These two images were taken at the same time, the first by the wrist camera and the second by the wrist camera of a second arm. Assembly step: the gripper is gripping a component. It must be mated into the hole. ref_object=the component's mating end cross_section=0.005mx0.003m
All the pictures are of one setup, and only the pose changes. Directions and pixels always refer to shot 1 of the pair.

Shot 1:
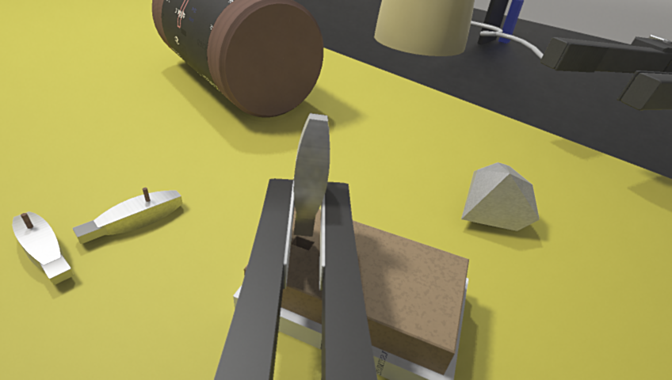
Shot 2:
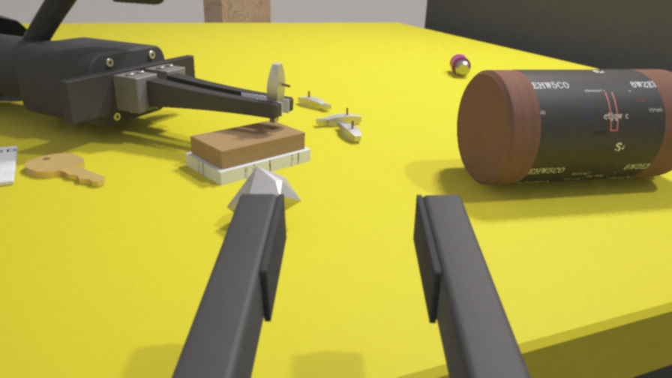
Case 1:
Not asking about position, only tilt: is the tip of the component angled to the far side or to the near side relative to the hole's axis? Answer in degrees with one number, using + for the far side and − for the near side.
-6

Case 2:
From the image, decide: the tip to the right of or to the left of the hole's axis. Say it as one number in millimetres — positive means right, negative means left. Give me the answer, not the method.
0.0

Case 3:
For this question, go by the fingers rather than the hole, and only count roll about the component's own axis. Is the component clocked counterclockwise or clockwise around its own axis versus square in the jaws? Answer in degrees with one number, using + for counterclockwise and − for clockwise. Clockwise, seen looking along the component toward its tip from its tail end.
0

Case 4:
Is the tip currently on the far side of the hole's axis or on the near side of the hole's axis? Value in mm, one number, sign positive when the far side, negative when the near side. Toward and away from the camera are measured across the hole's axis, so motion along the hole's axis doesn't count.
-0.1

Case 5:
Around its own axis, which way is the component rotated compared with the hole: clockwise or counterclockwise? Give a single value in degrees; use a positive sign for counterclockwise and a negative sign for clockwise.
23

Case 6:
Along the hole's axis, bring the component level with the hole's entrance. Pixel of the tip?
(302, 243)

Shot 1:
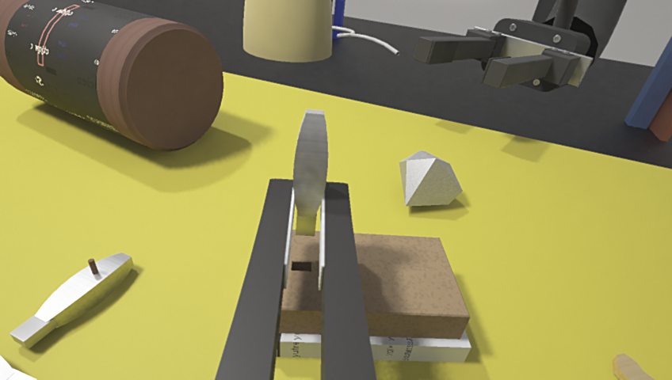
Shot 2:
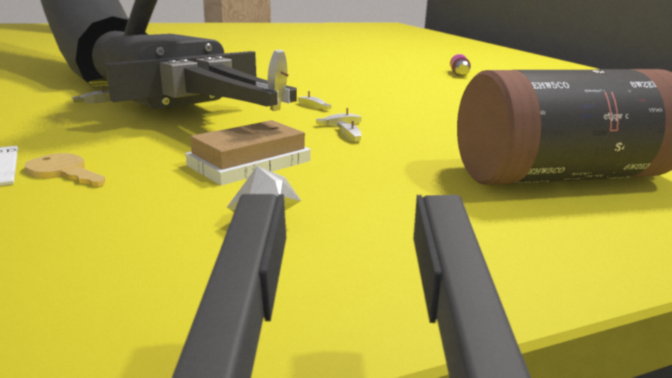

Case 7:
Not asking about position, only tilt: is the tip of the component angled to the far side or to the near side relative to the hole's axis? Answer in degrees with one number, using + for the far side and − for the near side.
-8

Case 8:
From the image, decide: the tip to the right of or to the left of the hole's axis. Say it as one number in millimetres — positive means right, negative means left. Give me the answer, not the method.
0.4

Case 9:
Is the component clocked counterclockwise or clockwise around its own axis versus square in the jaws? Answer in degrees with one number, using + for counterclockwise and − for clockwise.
0

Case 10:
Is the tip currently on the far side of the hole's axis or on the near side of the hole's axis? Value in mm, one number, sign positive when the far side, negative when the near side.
1.5

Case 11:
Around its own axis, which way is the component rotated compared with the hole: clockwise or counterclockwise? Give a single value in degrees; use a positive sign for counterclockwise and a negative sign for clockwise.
0

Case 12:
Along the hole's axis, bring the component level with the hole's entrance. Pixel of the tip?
(303, 262)

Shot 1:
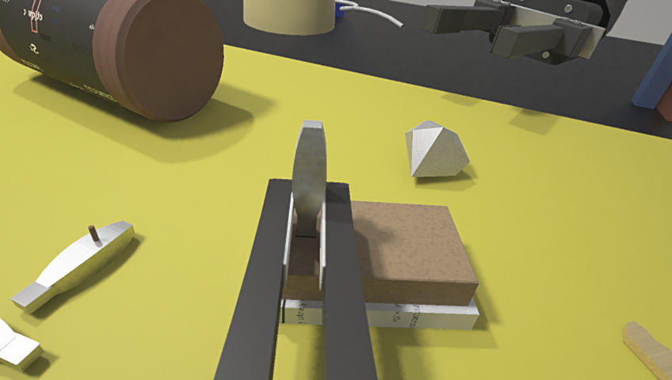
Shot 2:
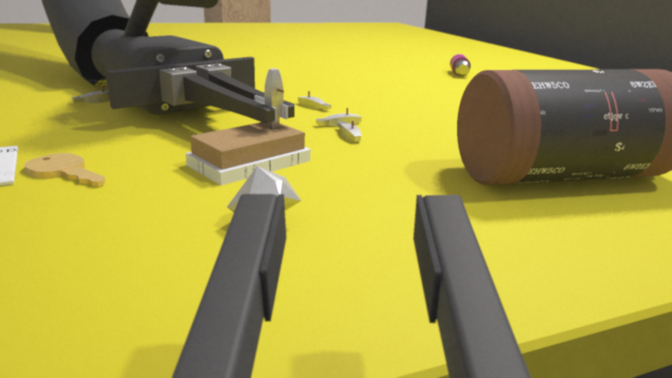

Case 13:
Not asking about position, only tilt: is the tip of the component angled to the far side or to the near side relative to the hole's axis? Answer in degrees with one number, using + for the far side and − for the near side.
0

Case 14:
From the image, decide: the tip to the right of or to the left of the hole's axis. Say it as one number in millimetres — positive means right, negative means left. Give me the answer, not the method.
0.0

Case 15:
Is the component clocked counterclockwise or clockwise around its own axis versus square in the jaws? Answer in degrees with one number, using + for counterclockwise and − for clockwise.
0

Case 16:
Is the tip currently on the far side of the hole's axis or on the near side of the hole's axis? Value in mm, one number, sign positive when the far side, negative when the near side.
0.0

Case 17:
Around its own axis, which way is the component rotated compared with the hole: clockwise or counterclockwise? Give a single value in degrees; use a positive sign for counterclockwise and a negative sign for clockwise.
0

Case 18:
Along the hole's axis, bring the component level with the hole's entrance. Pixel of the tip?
(306, 232)

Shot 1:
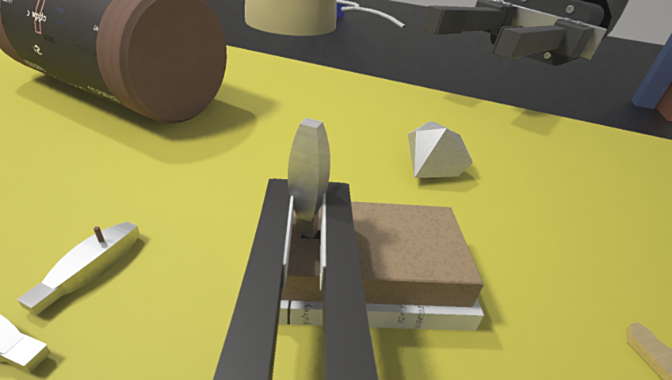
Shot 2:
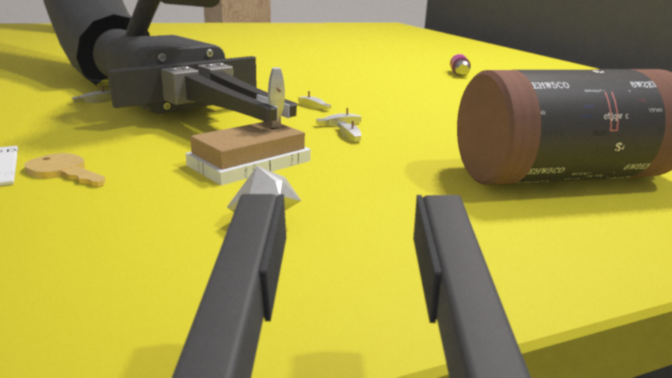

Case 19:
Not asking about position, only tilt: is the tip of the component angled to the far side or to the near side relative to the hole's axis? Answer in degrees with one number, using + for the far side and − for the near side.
-1

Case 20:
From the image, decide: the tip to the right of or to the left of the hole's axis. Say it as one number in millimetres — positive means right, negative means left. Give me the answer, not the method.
-1.2

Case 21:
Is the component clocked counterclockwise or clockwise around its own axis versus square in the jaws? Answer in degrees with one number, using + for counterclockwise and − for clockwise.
-24

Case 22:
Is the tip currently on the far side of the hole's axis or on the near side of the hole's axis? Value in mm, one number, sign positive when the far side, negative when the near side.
-0.1

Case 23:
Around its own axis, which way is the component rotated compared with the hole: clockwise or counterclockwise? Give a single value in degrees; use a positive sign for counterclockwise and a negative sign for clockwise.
-24

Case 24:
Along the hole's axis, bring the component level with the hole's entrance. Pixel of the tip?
(306, 234)
